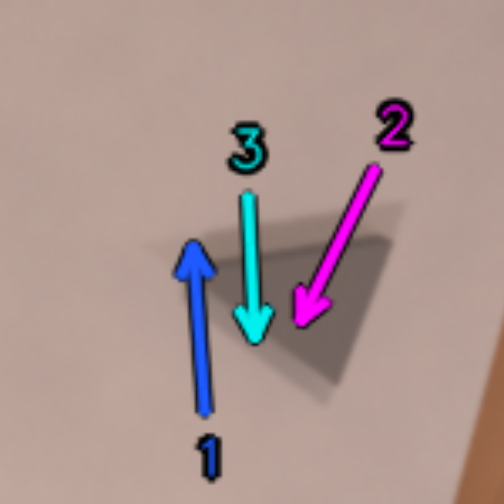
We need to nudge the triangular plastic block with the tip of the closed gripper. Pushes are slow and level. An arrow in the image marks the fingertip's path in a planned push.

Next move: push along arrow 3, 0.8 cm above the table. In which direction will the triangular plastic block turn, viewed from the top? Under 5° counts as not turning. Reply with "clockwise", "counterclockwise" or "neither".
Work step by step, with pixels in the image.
The push goes from [248, 196] to [254, 337].
In the image, it goes mostly down.
The center of mass is at [300, 298].
The push's line passes left of the center of mass.
Pushing down, left of the center of mass, turns it counterclockwise.
Answer: counterclockwise
